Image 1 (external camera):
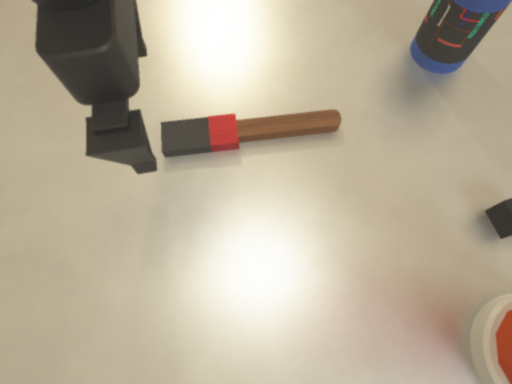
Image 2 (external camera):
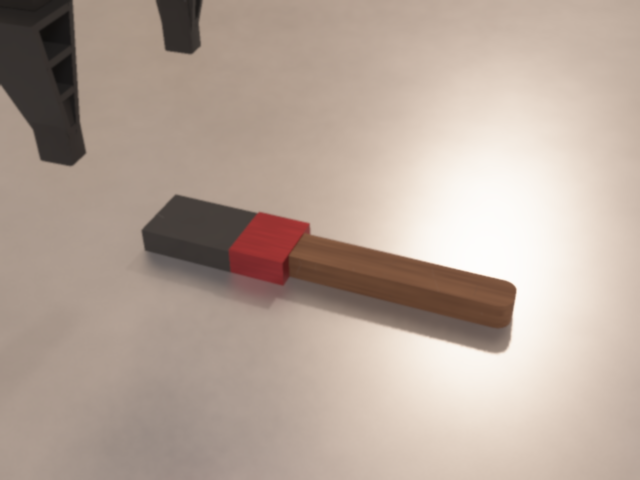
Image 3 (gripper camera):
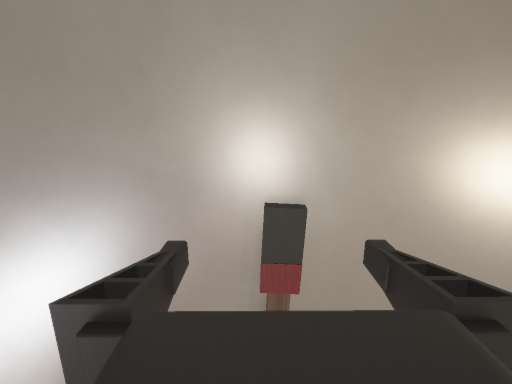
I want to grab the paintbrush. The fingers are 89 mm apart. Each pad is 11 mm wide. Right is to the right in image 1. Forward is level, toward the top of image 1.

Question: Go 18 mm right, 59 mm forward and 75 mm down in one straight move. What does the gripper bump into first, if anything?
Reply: The paintbrush
